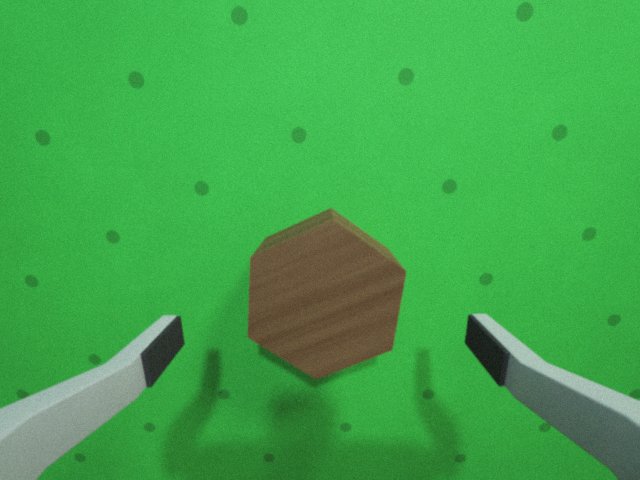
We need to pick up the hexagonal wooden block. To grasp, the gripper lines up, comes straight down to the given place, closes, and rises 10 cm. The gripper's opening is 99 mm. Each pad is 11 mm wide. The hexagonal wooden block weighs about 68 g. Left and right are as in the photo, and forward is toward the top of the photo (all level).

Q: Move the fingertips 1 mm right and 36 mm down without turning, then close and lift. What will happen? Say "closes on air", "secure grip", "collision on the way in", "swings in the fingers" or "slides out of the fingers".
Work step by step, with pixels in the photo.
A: Open fingertips: [221, 288] and [431, 287]
Their height above the table: 16 mm
Way in: clear.
The fingers overlap it by 17 mm from their tips.
Width at the pads: 63 mm
Once gripped, the pads press on it about 5° from head-on.
Weight: about 68 g
Center of mass: [324, 289], 1 mm horizontally from the middle of where it's gripped
The pads can hold that.
Answer: secure grip

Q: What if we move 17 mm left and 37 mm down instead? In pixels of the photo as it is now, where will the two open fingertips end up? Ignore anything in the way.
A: [183, 287] and [392, 285]

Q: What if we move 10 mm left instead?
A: [155, 330] and [438, 329]
